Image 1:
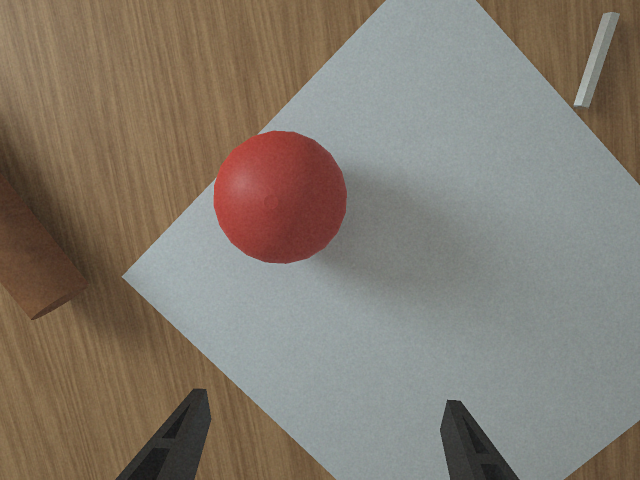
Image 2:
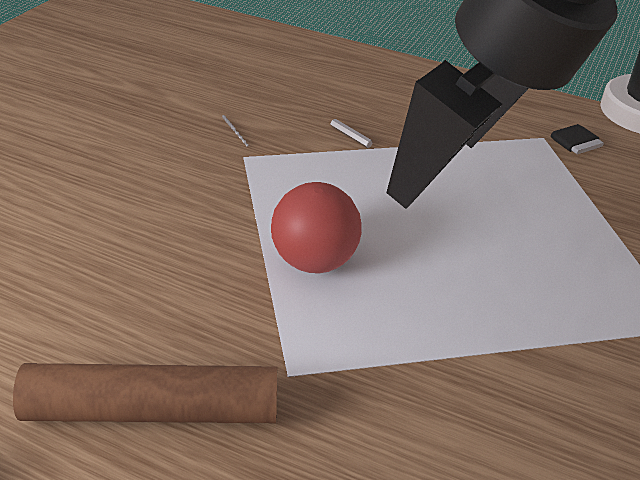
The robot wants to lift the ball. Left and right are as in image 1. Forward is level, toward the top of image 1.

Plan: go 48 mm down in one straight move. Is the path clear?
Yes
